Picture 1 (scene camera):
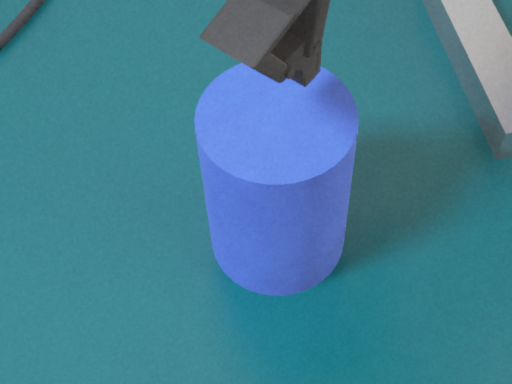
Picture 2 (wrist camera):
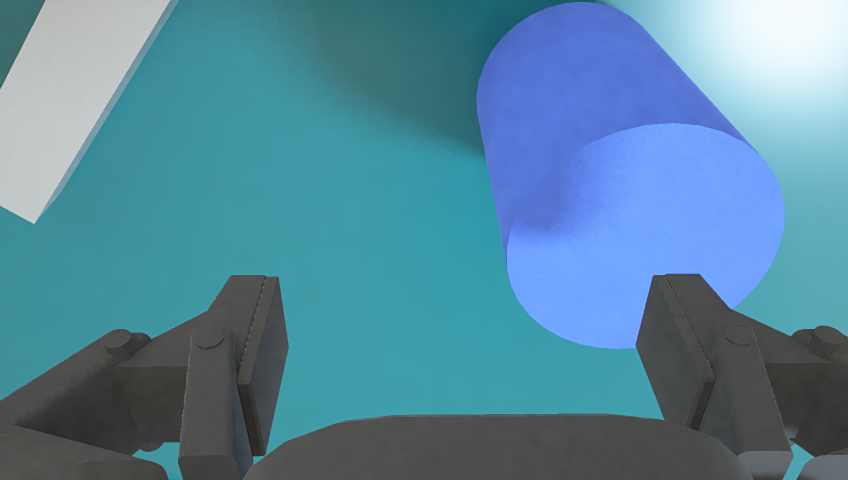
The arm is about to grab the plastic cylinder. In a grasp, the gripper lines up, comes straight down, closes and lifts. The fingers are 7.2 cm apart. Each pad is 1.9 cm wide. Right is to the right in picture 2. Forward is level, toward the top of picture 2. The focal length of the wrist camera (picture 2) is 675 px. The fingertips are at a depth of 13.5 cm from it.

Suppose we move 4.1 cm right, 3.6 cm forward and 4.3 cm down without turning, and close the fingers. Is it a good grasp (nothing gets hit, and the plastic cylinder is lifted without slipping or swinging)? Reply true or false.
false
